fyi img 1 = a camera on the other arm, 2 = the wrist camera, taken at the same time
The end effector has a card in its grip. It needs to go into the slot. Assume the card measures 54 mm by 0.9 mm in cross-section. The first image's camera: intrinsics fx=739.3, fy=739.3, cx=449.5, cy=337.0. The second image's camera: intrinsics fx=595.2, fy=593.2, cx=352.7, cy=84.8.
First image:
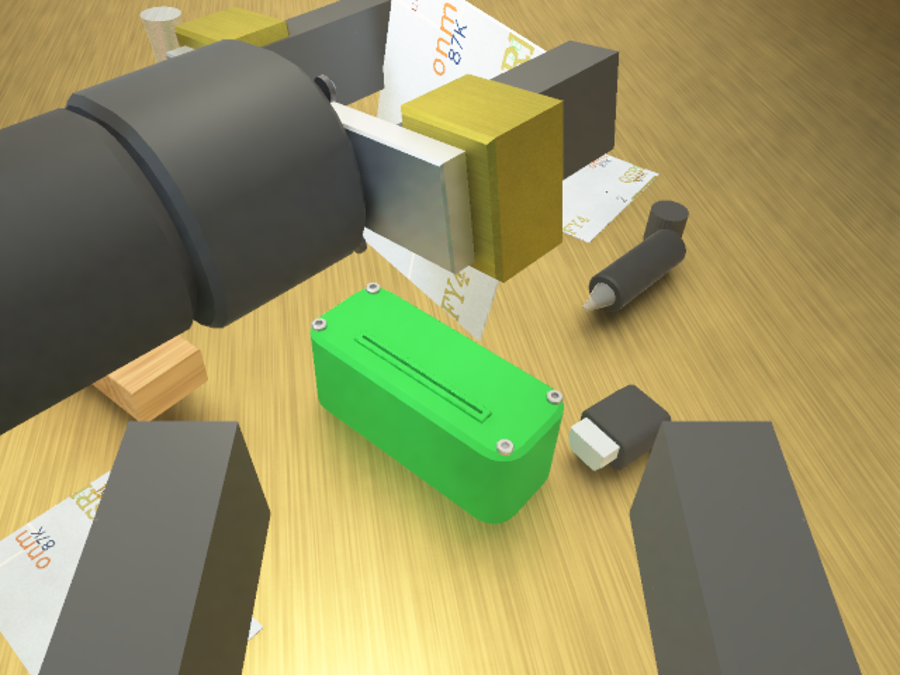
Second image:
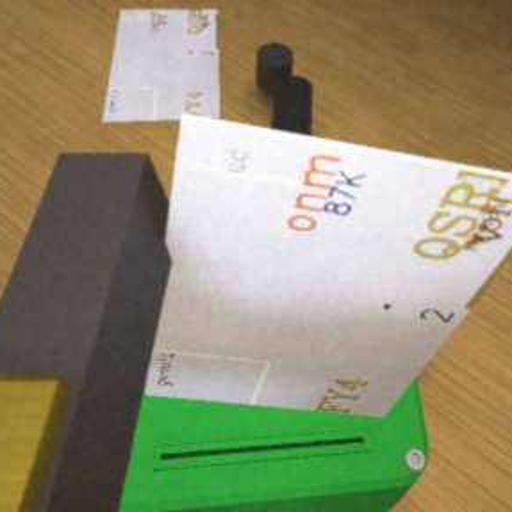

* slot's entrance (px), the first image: [419, 372]
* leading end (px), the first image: [418, 286]
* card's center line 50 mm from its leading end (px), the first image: [448, 147]
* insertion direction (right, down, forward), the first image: [-0.04, 0.72, 0.69]
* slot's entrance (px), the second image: [265, 447]
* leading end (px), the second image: [269, 404]
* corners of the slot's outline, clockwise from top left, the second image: [165, 453], [359, 437], [360, 442], [164, 459]
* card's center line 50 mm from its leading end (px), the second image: [322, 290]
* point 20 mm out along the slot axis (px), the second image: [267, 424]
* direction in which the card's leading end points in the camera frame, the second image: [-0.27, 0.73, 0.63]
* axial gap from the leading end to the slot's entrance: 38.8 mm
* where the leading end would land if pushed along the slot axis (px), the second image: [263, 452]
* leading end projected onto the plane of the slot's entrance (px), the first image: [416, 373]

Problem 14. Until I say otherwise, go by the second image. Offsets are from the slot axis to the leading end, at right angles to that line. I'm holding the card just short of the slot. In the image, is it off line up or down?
down

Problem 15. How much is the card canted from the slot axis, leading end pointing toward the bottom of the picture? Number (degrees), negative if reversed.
+4

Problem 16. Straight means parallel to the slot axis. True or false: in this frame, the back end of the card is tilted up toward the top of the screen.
True

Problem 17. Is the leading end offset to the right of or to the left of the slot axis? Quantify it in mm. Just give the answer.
left, 0.3 mm

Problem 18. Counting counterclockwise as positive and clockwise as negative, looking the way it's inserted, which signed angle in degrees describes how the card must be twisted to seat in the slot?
6°

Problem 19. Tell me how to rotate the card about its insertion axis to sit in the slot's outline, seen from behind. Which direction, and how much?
Counterclockwise, 6 degrees
